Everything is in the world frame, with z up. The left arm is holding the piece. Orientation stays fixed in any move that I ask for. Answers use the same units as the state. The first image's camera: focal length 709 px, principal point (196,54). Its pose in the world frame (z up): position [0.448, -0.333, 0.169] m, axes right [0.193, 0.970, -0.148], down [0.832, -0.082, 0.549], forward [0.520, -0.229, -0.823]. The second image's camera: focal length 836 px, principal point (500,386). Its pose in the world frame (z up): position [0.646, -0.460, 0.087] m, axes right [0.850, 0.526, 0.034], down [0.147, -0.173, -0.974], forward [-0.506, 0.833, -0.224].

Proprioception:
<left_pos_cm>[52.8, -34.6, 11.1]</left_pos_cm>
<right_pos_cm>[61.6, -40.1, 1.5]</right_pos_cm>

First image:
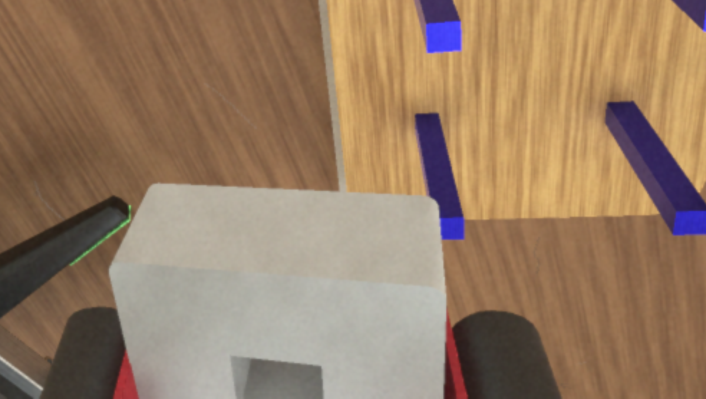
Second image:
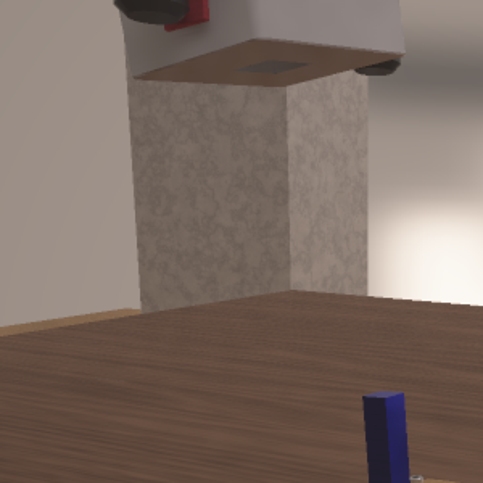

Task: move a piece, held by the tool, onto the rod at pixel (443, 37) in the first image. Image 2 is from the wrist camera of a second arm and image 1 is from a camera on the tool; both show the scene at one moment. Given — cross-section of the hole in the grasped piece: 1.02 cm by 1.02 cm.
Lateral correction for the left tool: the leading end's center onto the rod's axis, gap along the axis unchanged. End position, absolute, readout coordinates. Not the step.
[52.5, -31.9, 11.1]
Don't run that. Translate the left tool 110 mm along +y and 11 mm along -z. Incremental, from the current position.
[0.0, 11.0, -1.1]
